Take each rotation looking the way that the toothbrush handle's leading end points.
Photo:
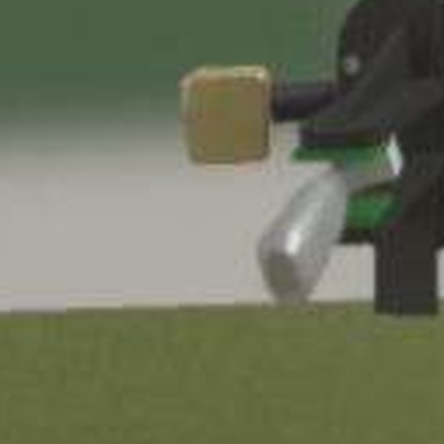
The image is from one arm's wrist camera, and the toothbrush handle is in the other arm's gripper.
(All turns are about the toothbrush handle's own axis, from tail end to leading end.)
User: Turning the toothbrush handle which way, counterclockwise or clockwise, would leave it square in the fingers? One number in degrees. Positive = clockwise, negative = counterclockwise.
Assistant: -16
